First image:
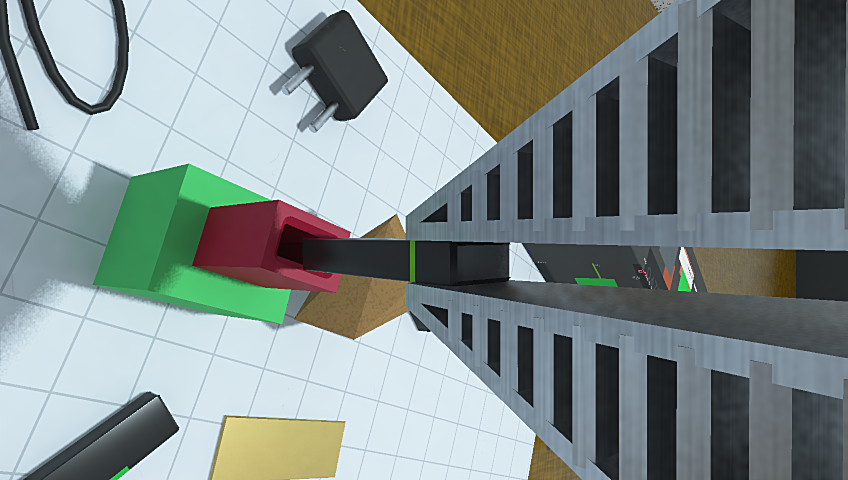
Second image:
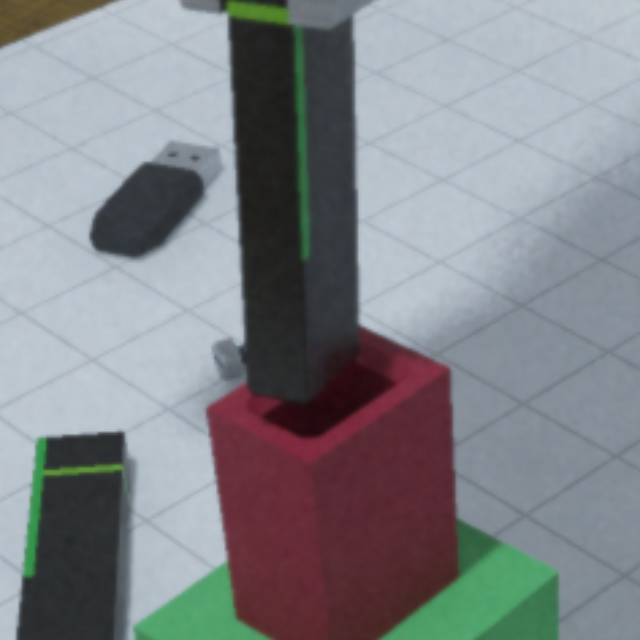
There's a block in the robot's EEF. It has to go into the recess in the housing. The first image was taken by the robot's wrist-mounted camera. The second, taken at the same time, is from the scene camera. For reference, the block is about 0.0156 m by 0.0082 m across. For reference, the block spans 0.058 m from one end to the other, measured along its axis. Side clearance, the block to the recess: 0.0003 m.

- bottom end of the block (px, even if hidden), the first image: [327, 253]
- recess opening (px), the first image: [309, 248]
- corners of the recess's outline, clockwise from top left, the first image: [289, 222], [335, 242], [328, 272], [280, 255]
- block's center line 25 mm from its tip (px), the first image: [381, 256]
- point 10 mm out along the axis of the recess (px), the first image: [333, 248]
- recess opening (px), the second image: [329, 387]
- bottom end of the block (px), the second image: [304, 377]
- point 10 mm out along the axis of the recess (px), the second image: [323, 319]
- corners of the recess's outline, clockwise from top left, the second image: [258, 404], [347, 346], [399, 370], [309, 431]
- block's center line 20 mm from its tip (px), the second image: [299, 222]
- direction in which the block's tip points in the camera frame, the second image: [-0.02, 0.83, 0.55]
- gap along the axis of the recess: 0.003 m
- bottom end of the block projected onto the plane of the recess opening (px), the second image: [307, 400]
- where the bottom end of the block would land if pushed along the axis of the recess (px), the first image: [319, 253]

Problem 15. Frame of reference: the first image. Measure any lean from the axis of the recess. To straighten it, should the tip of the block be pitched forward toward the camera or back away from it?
The tip should be pitched forward toward the camera.

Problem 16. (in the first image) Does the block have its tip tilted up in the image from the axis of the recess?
yes

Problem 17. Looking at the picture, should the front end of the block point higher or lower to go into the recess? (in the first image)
lower

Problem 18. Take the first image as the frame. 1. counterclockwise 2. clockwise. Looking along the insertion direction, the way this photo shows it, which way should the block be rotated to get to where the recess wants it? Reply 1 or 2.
2

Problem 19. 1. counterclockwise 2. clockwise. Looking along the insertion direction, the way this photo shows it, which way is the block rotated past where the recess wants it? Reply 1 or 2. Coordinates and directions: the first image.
1

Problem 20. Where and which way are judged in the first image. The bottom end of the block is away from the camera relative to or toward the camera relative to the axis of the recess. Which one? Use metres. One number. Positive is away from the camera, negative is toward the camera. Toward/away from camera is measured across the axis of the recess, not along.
0.003

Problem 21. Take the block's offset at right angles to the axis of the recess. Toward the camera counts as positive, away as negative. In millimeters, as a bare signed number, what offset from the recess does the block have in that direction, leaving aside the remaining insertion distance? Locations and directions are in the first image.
-3

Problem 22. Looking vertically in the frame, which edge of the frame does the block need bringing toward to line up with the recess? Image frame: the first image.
The top edge

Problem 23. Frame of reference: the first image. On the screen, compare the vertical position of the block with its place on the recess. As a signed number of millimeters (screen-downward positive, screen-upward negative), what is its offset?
+1 mm
